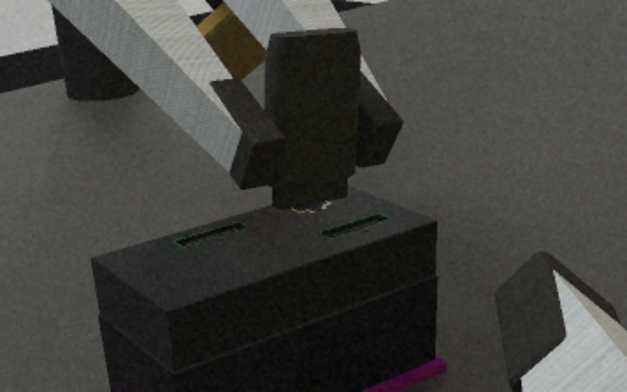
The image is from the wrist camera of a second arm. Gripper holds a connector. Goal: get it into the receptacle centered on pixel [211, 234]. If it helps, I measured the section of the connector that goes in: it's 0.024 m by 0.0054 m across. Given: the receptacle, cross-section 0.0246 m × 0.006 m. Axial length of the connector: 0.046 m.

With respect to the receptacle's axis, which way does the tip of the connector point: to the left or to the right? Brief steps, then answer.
Tip at [310, 201]
30 mm back along its center line: [312, 95]
If it were straight, that would be at [306, 96]
The difference has a component of 7.3 px to the right
At about 3.66 px/mm, that's 7.3 / 3.66 = 2.0 mm
Its back end leans asin(2.0 / 30) = 4° that way, so its tip points to the left
Answer: left
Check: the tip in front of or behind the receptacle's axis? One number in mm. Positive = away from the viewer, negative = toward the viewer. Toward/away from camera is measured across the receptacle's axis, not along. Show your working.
Tip at [310, 201], receptacle at [211, 234]
Gap along the axis ≈ 19.7 mm
Pushed straight in, it lands at [312, 264]
Its miss has a component of 37.0 px toward the viewer
Scale that way ≈ 1.25 px/mm
Offset = 37.0 / 1.25 = 29.6 mm
Answer: -29.6
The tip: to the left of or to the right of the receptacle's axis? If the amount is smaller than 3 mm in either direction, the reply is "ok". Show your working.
Tip at [310, 201], receptacle at [211, 234]
Gap along the axis ≈ 19.7 mm
Pushed straight in, it lands at [312, 264]
Its miss has a component of 98.4 px to the right
Scale that way ≈ 3.22 px/mm
Offset = 98.4 / 3.22 = 30.6 mm
Answer: right
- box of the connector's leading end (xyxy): [270, 192, 348, 211]
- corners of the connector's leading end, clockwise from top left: [270, 206], [337, 192], [348, 197], [281, 211]
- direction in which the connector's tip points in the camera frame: [-0.02, 0.89, 0.46]
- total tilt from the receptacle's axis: 5°
